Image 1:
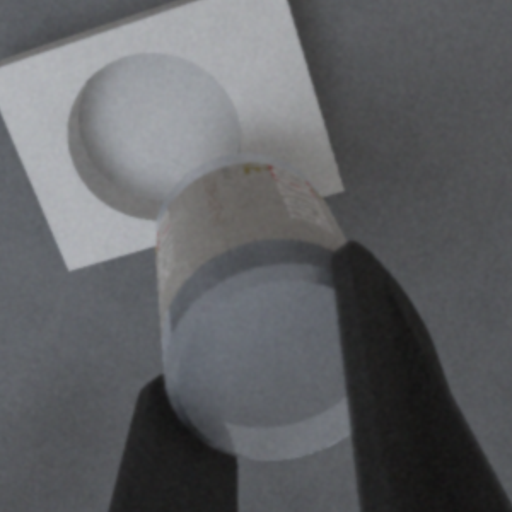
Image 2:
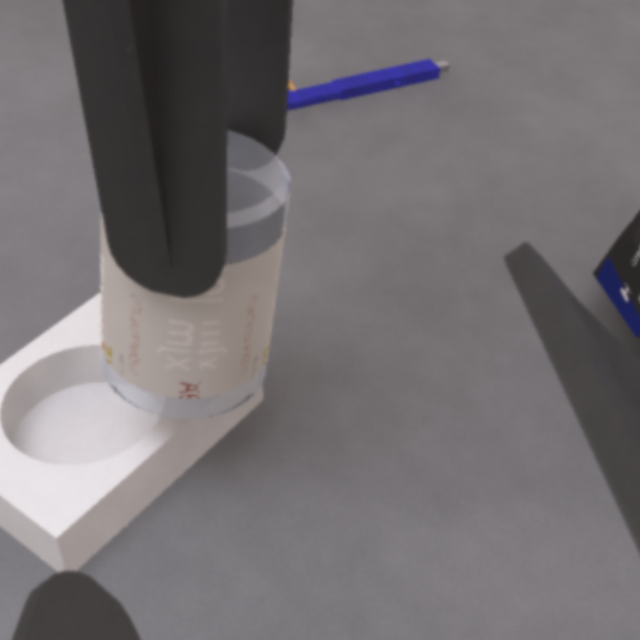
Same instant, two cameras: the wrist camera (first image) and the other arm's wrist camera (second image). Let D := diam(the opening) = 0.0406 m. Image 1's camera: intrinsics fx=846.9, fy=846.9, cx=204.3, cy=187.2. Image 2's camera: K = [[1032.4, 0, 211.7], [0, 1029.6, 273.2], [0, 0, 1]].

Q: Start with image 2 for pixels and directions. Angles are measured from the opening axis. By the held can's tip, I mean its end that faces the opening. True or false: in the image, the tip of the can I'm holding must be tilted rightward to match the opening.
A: True
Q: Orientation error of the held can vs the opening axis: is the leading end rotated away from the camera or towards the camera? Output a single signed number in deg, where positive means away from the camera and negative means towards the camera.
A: 0
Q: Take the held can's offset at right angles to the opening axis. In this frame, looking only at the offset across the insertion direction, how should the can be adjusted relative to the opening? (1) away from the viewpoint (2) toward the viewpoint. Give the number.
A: 1
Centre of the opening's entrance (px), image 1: [154, 139]
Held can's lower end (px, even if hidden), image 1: [241, 231]
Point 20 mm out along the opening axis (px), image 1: [143, 167]
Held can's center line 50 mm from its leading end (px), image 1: [278, 360]
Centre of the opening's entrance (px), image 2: [82, 401]
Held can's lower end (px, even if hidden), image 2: [183, 365]
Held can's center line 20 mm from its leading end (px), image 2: [187, 298]
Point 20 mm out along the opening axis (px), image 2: [69, 341]
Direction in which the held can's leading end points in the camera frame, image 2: [-0.07, 0.80, 0.60]
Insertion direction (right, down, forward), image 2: [0.07, 0.78, 0.63]
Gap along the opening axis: 14.0 mm
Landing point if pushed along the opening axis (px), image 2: [188, 407]
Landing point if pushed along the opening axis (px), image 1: [242, 207]
